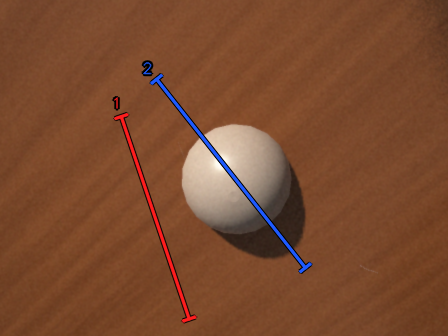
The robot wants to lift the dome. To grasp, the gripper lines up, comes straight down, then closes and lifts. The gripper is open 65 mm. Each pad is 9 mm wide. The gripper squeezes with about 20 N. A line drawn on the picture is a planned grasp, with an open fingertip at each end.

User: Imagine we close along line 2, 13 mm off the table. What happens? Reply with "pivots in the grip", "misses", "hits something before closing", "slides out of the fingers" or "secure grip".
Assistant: slides out of the fingers
